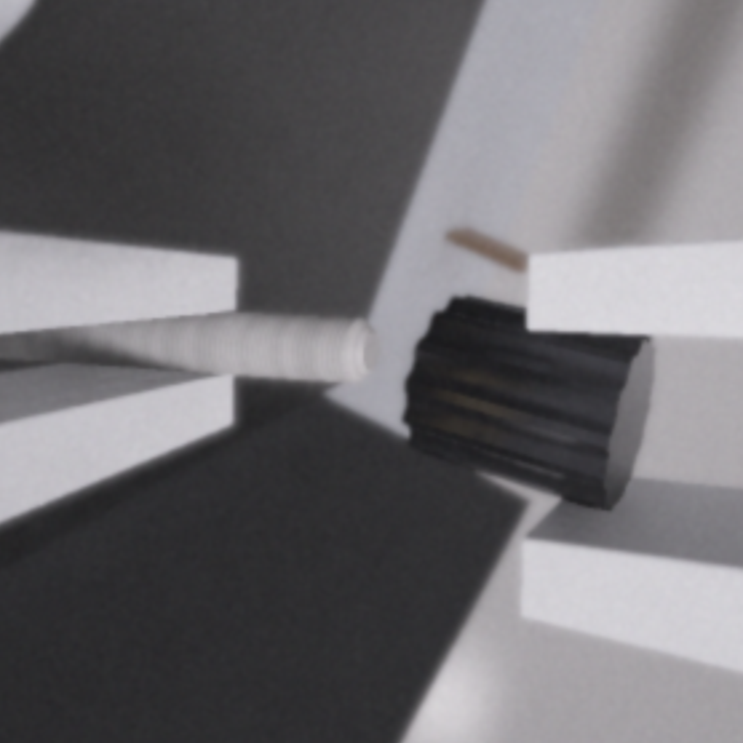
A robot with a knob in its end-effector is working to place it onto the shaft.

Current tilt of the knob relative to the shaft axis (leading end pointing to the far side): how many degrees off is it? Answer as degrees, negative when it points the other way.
7
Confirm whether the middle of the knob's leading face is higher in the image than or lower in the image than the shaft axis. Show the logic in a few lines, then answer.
Leading end at (446, 372), shaft at (372, 351)
Gap along the axis ≈ 9.3 mm
Pushed straight on, it lands at (362, 367)
Its miss has a component of 16.2 px toward the bottom of the picture
Scale that way ≈ 9.55 px/mm
Offset = 16.2 / 9.55 = 1.7 mm
Answer: Lower
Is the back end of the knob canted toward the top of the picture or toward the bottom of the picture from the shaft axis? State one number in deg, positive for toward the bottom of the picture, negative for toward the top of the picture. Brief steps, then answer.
Leading end at (446, 372)
10 mm back along its center line: (536, 397)
If it were straight, that would be at (542, 378)
The difference has a component of 18.5 px toward the bottom of the picture
At about 10.41 px/mm, that's 18.5 / 10.41 = 1.8 mm
Its back end leans asin(1.8 / 10) = 10° that way, so its leading end points toward the top of the picture
Answer: 10
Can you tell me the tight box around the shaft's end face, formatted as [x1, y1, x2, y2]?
[363, 332, 380, 370]
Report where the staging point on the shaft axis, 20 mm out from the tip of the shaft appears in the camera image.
(554, 362)
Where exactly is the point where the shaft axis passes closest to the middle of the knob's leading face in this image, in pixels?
(454, 356)
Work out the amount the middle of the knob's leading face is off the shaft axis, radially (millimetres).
2.6
